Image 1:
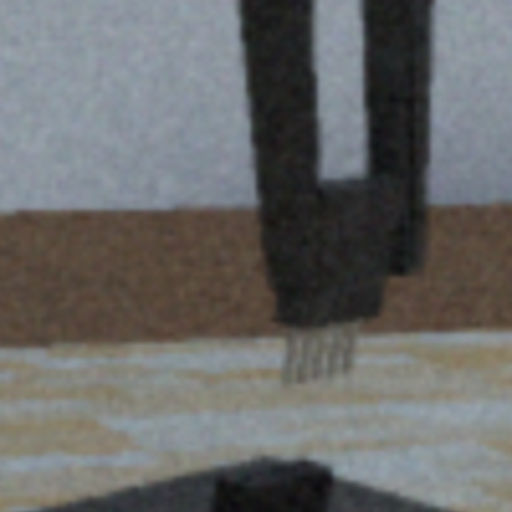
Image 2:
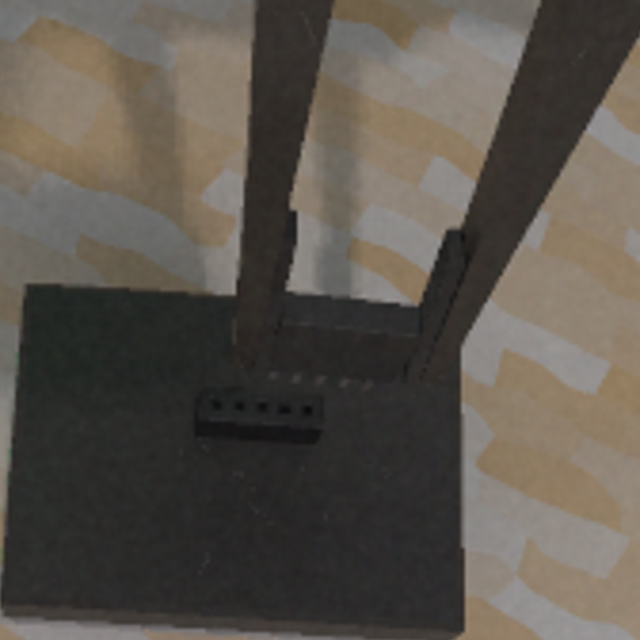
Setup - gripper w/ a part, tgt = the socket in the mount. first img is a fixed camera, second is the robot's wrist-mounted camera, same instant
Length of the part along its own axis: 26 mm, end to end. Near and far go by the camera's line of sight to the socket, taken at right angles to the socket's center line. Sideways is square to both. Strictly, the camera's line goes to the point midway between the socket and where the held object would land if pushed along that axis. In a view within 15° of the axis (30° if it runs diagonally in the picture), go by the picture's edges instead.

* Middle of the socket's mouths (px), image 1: (276, 471)
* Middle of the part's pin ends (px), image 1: (315, 379)
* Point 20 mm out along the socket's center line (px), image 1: (298, 320)
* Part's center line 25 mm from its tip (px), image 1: (350, 192)
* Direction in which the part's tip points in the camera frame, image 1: [-0.20, 0.94, 0.28]
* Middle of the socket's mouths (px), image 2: (262, 406)
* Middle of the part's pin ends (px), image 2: (318, 381)
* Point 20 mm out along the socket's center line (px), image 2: (280, 356)
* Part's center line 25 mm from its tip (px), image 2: (350, 317)
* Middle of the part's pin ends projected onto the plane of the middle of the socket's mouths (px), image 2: (306, 408)
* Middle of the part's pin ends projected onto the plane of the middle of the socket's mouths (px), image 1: (302, 463)
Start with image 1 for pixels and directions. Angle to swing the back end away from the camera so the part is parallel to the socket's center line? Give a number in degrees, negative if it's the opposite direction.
1
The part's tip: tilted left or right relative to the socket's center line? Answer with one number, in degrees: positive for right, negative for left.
-2
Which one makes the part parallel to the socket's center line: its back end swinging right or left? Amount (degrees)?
Left, 2 degrees
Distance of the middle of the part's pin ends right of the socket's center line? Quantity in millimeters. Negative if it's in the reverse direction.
3.2
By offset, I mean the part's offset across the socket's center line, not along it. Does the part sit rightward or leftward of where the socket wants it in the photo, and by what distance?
Rightward, 3.2 mm
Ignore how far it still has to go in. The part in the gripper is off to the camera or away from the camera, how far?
Away from the camera, 6.0 mm.
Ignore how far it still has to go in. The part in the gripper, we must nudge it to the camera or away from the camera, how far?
To the camera, 6.0 mm.
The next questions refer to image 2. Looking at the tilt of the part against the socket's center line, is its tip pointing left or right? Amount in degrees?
Left, 1 degree
